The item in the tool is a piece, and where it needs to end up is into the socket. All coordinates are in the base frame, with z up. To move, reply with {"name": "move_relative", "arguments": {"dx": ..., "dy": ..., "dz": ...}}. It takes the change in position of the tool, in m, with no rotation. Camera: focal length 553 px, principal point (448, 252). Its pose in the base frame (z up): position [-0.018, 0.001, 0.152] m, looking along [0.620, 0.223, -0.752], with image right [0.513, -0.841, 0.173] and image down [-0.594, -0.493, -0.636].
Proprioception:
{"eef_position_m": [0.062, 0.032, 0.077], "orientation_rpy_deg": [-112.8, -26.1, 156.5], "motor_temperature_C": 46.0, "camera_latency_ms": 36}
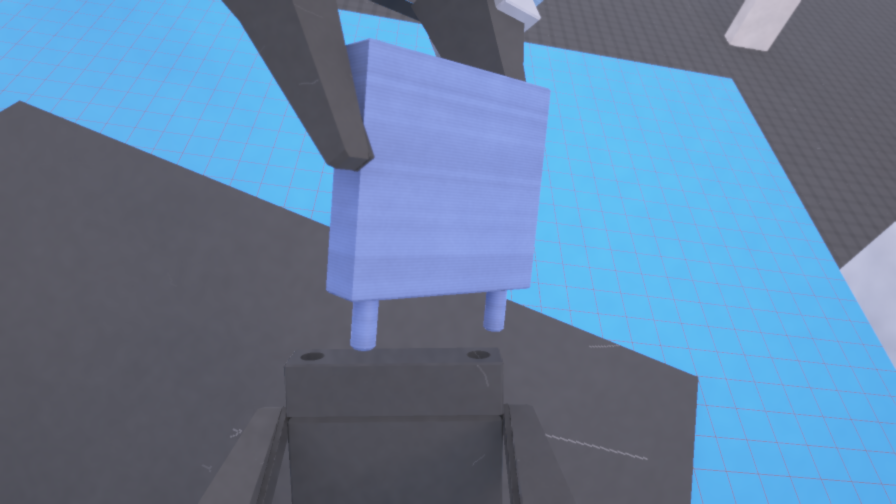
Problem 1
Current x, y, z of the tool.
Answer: [0.062, 0.032, 0.077]

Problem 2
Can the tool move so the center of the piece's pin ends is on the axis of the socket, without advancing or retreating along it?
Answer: {"name": "move_relative", "arguments": {"dx": -0.005, "dy": 0.007, "dz": -0.001}}
